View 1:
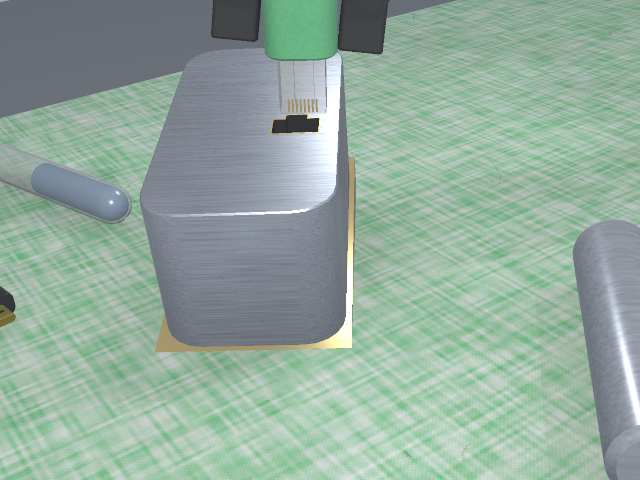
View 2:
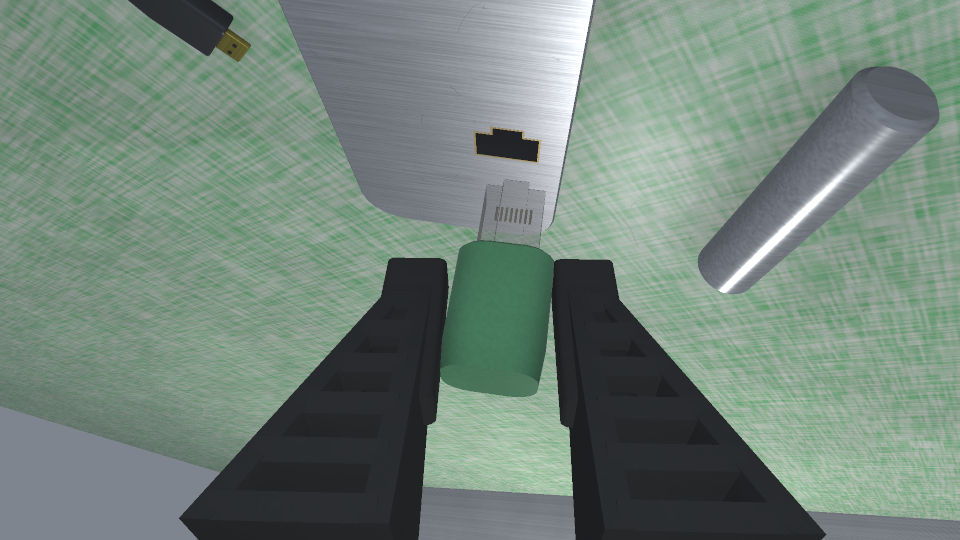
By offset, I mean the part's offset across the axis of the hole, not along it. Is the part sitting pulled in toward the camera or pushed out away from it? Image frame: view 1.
Pulled in toward the camera, 5.5 mm.
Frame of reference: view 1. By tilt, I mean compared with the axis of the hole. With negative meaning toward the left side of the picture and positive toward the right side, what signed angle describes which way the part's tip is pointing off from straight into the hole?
-3°
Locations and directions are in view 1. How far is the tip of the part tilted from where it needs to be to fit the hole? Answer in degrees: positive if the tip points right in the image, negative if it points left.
-3°
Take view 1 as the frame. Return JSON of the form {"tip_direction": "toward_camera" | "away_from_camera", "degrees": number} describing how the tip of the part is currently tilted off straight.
{"tip_direction": "toward_camera", "degrees": 7}
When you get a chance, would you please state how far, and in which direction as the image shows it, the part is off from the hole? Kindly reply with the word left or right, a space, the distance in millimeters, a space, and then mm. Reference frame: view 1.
right 2.5 mm
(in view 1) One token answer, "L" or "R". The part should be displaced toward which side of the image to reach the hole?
L
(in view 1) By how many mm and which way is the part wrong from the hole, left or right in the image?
2.5 mm right
